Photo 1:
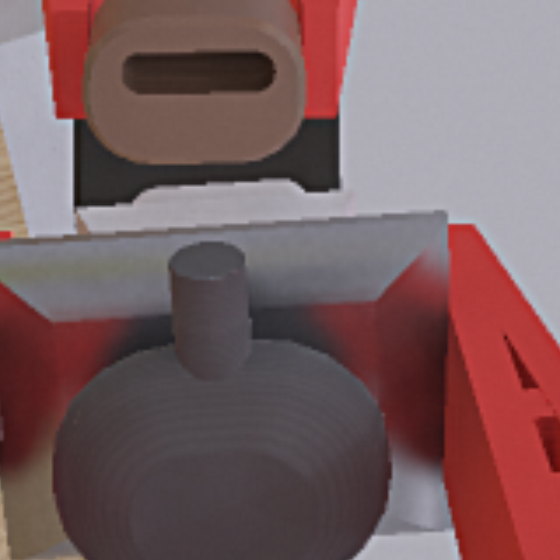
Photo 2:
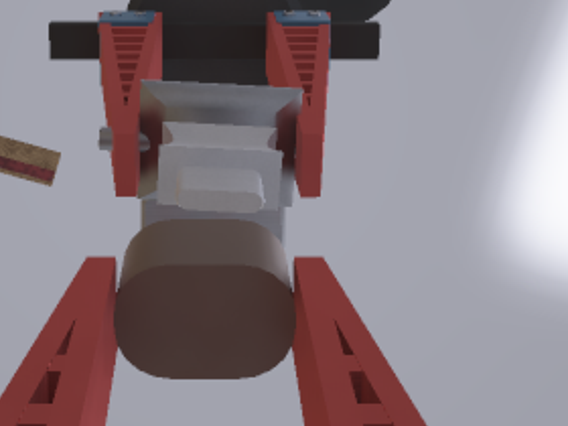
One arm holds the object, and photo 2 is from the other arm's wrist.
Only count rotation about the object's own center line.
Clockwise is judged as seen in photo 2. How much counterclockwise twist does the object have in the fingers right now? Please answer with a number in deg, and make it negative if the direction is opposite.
-3

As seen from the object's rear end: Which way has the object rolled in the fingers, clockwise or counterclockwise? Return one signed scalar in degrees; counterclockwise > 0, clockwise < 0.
3

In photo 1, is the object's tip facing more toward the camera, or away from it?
Away

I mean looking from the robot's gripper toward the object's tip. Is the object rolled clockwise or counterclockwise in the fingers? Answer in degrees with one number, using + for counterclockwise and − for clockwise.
3

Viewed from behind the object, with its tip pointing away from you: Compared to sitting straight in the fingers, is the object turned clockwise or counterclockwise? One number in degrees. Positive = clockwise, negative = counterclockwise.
-3
